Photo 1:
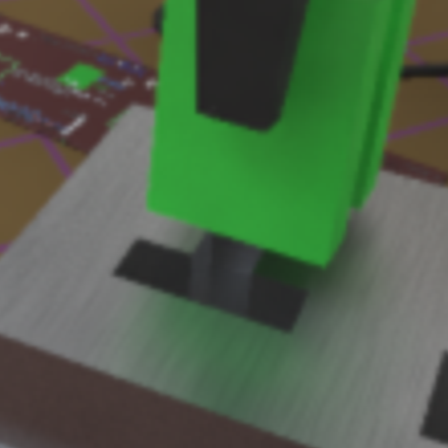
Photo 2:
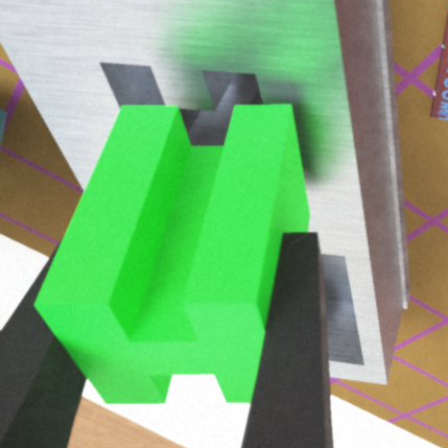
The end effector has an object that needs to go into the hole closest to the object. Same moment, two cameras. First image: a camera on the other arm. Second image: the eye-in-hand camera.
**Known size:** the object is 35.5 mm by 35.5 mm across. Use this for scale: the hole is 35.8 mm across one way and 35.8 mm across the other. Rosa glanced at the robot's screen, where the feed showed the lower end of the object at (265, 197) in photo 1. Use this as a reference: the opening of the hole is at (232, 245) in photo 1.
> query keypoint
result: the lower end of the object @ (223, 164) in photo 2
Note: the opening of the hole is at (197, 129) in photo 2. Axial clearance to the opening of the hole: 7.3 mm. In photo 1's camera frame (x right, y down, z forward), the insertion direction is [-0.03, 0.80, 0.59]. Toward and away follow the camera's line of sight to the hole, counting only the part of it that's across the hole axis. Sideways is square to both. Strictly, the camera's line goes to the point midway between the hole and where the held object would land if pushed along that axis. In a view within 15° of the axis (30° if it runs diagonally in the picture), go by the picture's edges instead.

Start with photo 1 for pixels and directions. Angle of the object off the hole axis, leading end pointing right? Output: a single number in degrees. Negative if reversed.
-2.6

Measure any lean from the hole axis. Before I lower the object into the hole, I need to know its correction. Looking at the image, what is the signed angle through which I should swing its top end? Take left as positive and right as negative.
2.6°

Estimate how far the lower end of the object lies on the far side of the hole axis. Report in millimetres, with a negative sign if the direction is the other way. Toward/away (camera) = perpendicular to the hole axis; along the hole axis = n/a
7.0

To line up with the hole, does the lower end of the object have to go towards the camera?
Yes

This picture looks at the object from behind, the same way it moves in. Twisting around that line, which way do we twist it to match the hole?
Counterclockwise.

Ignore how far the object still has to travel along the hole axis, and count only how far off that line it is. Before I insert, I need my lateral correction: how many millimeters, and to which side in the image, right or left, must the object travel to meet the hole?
5.6 mm, left

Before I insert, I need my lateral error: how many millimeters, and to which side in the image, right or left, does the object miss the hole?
5.6 mm, right

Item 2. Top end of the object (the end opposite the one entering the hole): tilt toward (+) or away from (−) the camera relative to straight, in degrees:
-9.3°

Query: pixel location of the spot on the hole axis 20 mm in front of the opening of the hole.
(239, 163)

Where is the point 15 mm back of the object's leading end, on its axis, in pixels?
(276, 129)

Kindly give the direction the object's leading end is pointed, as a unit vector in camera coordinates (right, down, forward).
[-0.09, 0.88, 0.46]

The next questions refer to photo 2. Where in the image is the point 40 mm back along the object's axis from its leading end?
(184, 316)

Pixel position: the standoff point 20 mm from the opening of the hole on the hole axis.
(162, 192)

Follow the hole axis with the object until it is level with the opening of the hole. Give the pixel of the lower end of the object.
(234, 142)

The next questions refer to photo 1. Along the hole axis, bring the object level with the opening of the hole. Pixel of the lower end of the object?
(262, 225)

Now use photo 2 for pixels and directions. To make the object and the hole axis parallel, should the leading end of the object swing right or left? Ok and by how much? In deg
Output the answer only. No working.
Right, 8.1 degrees

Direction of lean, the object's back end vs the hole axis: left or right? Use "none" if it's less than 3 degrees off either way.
Right
